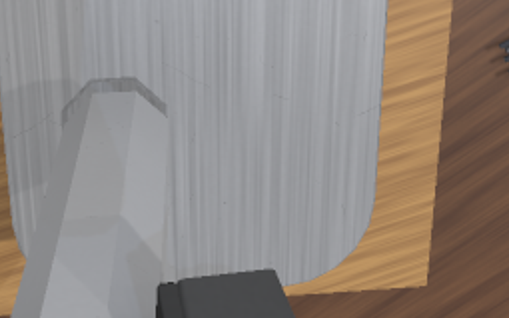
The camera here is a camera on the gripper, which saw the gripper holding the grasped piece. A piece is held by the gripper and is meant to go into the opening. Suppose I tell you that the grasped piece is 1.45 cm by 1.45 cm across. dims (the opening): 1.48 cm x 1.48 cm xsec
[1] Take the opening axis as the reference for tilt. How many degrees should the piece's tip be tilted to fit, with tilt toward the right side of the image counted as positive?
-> -8°

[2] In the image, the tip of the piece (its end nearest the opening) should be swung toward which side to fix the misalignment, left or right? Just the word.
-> left

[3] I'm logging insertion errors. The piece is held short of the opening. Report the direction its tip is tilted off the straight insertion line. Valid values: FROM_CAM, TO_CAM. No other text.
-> TO_CAM

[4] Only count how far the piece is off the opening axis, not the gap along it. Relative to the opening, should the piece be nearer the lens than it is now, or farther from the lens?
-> Farther
